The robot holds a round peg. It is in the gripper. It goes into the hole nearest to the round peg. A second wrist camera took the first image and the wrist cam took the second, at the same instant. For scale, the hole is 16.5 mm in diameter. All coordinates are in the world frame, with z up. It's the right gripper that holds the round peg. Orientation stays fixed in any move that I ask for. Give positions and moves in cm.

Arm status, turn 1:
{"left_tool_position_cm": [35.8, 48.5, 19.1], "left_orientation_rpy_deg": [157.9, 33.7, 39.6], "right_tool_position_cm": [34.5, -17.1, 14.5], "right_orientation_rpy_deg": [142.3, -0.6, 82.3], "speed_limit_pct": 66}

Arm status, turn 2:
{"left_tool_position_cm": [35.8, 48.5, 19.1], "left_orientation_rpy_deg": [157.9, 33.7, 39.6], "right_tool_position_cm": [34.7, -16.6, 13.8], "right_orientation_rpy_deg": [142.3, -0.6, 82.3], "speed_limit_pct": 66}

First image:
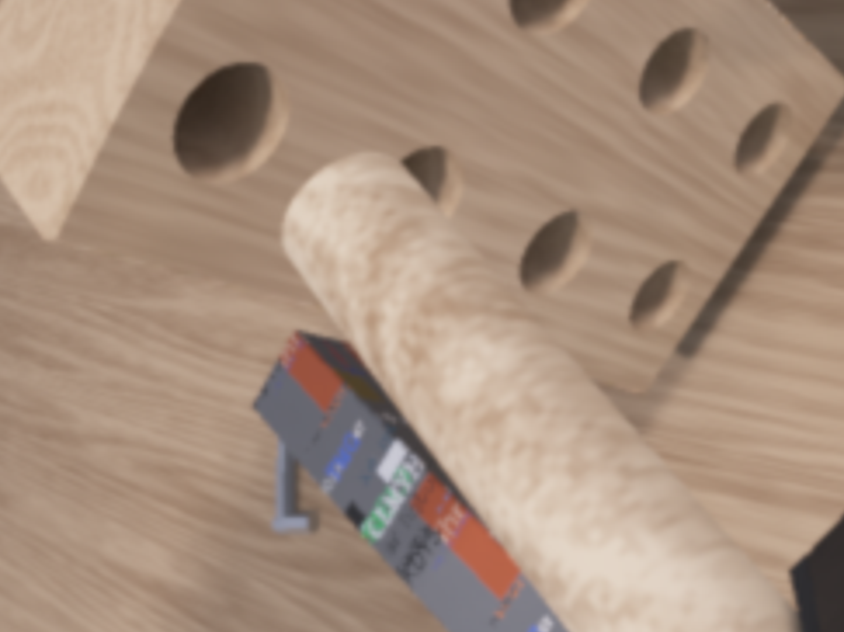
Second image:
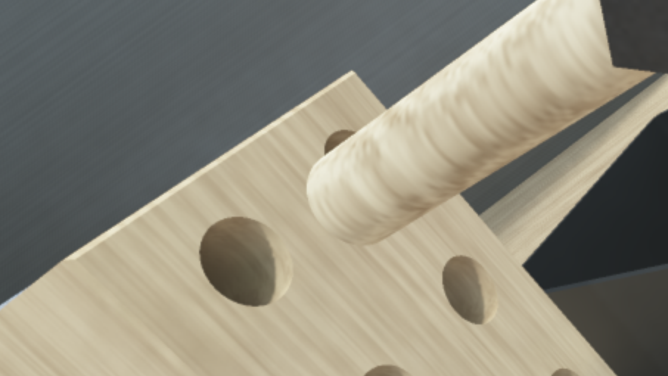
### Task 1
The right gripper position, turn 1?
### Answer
[34.5, -17.1, 14.5]

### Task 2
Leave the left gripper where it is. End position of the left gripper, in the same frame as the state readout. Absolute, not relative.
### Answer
[35.8, 48.5, 19.1]

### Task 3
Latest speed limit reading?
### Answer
66%
